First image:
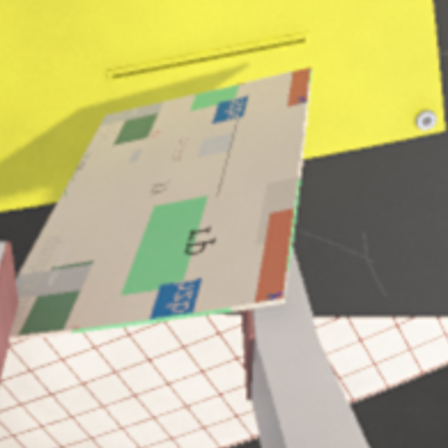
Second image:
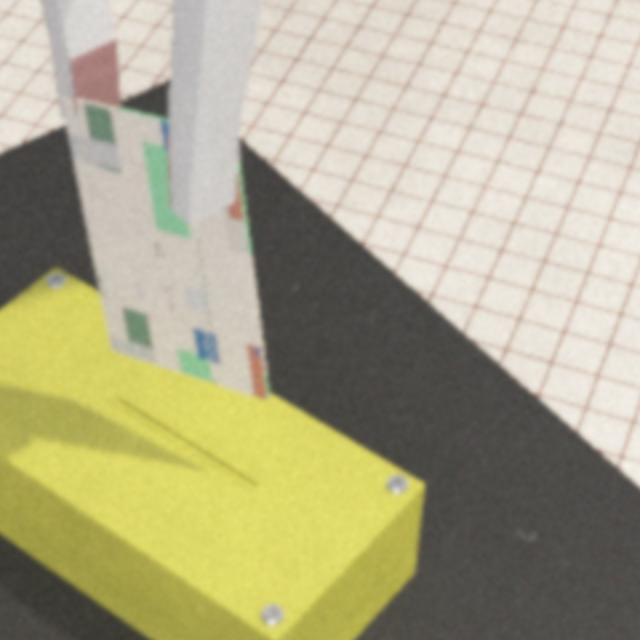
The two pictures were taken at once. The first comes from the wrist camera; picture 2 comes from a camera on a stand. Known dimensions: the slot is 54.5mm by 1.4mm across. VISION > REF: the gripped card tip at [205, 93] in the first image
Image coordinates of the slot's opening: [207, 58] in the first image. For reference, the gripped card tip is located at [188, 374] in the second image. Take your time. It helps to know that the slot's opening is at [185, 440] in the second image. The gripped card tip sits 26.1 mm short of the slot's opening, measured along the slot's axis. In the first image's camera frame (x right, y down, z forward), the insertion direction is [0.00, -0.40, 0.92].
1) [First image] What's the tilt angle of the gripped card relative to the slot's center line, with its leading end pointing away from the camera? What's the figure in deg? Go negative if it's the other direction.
0
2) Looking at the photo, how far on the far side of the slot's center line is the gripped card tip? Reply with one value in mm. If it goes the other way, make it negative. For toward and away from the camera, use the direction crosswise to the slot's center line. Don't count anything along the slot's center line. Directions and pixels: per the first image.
-2.6
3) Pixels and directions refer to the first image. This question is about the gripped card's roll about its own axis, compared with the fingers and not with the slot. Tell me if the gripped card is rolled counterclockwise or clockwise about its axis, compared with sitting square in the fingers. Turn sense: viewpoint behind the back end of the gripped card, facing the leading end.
Counterclockwise
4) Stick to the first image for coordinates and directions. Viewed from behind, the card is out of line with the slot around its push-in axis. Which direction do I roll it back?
Clockwise
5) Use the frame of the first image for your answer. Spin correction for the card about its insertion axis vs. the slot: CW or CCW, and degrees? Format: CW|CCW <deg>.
CW 7
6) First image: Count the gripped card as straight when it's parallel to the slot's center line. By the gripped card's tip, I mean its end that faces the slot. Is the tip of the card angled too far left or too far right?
Too far right
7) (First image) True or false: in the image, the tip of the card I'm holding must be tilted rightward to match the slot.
False
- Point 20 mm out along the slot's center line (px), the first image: [208, 91]
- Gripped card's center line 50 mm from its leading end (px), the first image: [166, 205]
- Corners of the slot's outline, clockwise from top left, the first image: [114, 74], [301, 38], [302, 43], [115, 78]
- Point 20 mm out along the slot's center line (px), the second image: [183, 394]
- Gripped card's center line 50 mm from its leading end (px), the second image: [164, 231]
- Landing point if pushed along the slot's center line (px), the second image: [190, 434]
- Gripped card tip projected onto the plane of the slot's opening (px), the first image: [204, 50]
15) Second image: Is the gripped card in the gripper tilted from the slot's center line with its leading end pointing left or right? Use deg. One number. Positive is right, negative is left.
5
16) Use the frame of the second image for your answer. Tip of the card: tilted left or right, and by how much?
Right by 5°
